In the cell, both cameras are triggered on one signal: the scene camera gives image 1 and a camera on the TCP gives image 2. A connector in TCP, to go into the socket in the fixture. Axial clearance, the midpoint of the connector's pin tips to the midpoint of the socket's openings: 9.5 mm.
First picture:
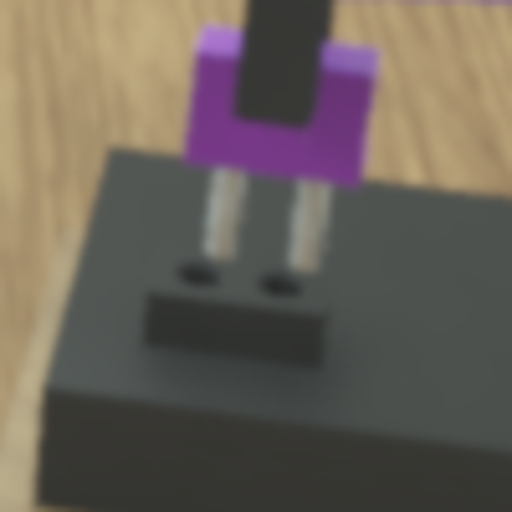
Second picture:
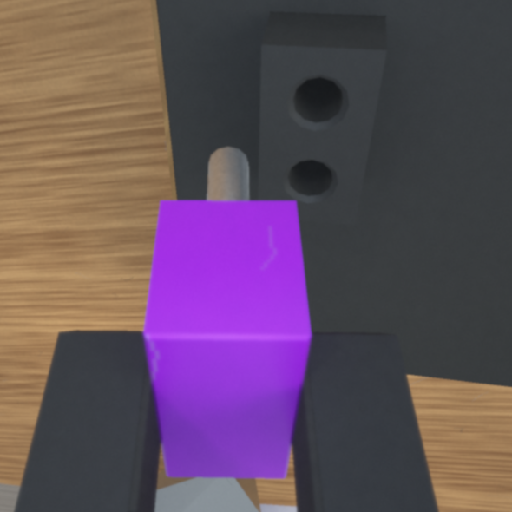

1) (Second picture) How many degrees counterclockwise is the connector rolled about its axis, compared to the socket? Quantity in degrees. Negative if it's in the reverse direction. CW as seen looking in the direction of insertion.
-2
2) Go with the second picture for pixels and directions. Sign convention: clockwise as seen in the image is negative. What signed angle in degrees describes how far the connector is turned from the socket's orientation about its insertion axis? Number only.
-2
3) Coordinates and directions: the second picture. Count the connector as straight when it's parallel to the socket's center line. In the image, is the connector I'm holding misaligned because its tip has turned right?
No
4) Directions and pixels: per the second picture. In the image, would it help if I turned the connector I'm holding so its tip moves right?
Yes
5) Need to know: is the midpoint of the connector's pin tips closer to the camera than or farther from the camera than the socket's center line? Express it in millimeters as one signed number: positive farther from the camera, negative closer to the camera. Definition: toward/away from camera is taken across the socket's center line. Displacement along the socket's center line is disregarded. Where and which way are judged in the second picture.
4.3
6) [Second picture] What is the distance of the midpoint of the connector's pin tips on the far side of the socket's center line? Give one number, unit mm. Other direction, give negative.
4.3
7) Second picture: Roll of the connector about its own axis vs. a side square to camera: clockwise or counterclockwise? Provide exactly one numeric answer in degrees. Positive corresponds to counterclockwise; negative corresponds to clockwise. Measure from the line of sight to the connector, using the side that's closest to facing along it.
0
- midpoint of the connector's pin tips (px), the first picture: (263, 258)
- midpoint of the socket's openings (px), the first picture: (241, 279)
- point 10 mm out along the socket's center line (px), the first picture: (247, 219)
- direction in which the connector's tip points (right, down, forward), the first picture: [-0.08, 0.95, 0.31]
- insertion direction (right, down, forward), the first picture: [-0.05, 0.89, 0.45]
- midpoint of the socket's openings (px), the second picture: (313, 144)
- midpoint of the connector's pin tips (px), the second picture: (228, 202)
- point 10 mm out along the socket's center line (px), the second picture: (308, 191)
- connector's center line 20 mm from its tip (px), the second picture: (227, 323)
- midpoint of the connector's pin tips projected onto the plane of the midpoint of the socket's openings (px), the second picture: (239, 159)
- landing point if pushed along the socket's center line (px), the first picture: (256, 315)
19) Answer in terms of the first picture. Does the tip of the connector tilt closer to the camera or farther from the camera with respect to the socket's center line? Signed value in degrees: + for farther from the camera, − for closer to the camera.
-9
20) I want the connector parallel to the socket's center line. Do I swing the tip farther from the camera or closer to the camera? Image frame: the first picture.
farther
